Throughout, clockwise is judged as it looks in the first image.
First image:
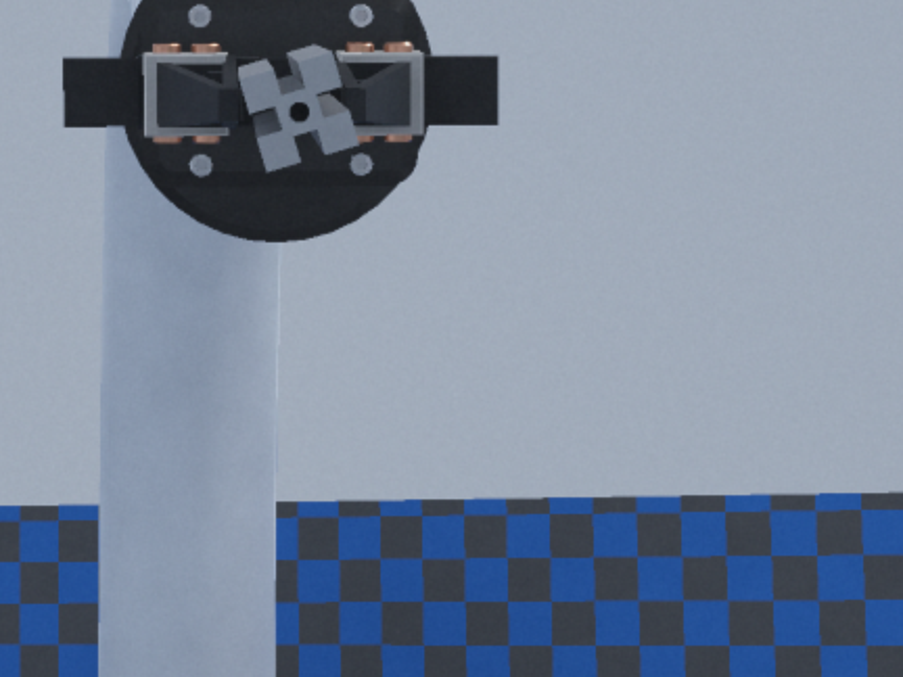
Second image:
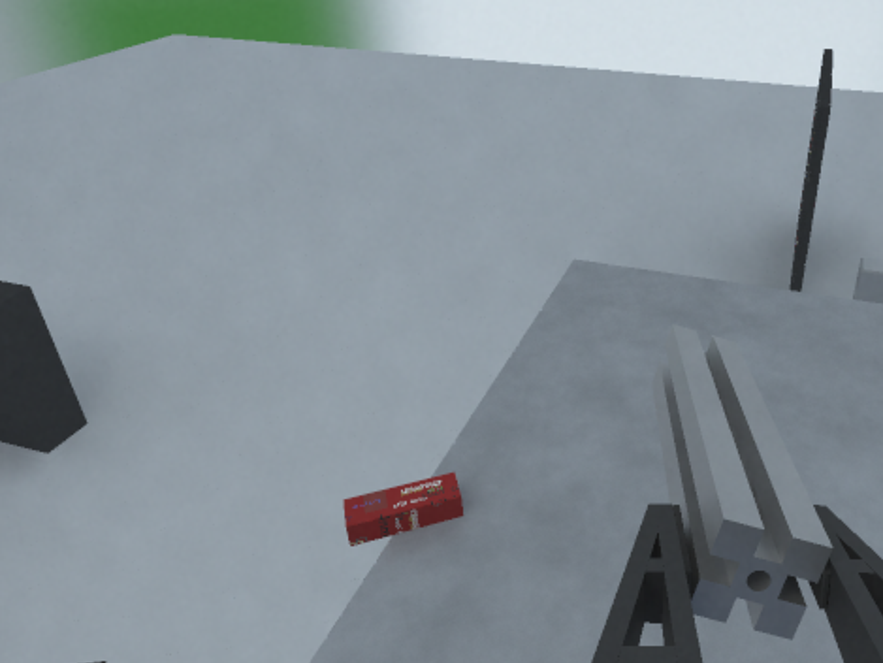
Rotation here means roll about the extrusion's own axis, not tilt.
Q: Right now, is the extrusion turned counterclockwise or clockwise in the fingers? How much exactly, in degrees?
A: 16° counterclockwise
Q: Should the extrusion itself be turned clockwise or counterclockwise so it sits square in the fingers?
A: clockwise
